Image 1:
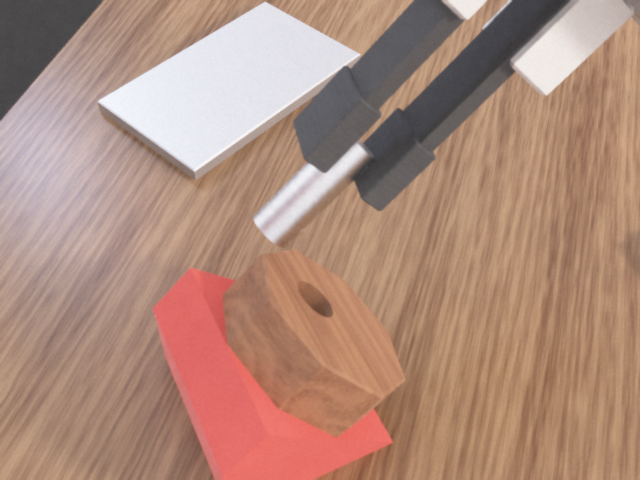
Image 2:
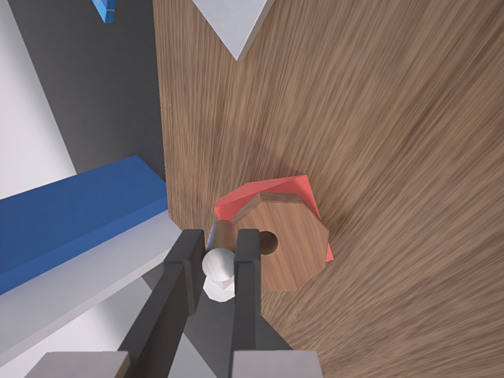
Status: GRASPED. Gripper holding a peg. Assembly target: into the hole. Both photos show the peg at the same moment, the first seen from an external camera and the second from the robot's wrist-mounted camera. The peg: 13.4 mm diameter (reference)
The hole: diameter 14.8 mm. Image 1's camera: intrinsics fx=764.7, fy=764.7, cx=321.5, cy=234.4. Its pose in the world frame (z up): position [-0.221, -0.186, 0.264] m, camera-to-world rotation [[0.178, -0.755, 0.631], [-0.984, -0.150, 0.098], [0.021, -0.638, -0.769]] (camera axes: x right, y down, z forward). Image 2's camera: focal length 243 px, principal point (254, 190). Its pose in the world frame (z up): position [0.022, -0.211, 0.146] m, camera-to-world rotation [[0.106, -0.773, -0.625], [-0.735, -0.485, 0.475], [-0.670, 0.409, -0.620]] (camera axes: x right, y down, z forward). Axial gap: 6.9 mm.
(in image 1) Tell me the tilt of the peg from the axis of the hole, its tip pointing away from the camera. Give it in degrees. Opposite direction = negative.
-6.4
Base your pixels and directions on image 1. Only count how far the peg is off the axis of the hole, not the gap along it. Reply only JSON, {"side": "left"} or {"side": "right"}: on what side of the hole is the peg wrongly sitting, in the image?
{"side": "left"}
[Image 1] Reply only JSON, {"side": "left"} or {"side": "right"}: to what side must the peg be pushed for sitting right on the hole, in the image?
{"side": "right"}
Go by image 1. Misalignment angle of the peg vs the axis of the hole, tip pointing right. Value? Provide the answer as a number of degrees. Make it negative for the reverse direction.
-1.7
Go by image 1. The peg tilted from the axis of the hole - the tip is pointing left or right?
Left
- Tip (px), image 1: (269, 231)
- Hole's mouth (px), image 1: (315, 299)
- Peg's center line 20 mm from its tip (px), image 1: (316, 185)
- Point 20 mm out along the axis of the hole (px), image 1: (359, 256)
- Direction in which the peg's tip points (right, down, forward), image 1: [-0.71, 0.68, 0.21]
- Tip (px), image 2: (223, 231)
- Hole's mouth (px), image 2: (265, 243)
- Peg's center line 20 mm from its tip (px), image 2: (221, 246)
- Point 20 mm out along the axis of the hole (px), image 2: (267, 261)
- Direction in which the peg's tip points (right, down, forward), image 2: [-0.09, -0.16, 0.98]
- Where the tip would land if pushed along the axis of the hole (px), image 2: (224, 226)
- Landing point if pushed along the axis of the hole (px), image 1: (254, 246)
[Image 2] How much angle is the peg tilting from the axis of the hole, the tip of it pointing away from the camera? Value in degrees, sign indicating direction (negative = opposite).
4.7
